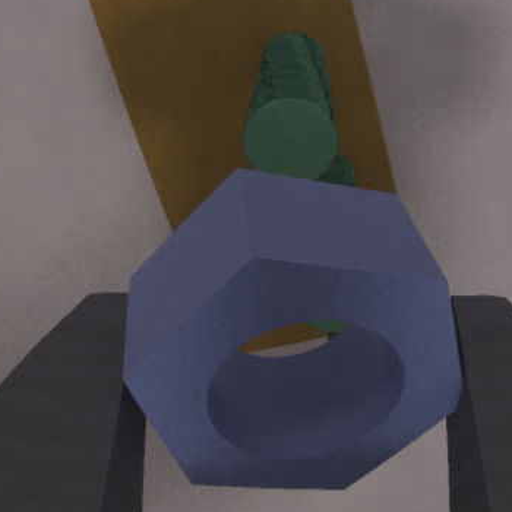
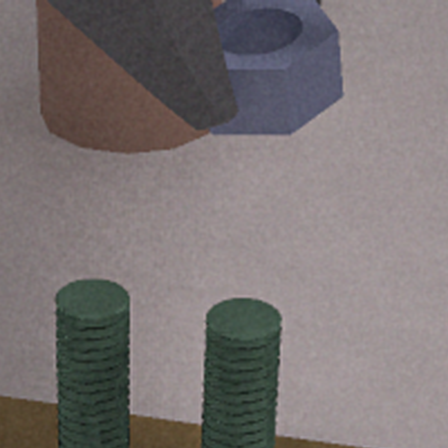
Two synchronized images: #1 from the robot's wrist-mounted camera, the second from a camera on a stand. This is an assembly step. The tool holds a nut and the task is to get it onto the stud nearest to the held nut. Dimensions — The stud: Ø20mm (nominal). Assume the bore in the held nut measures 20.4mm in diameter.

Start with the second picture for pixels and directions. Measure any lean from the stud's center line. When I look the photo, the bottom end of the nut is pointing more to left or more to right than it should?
right
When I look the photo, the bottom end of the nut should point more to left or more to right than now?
left
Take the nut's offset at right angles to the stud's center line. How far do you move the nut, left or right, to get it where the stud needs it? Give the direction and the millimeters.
2 mm left
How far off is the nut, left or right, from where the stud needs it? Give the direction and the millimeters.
2 mm right
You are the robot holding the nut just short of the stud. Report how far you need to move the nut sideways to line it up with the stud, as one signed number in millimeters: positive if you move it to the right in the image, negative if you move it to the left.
-2 mm
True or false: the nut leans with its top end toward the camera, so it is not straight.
True
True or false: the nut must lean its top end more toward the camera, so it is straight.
False
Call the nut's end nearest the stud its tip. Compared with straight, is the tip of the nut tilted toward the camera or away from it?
The tip is tilted 7° away from the camera.
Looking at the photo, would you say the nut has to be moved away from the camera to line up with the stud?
Yes
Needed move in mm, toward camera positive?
-1 mm
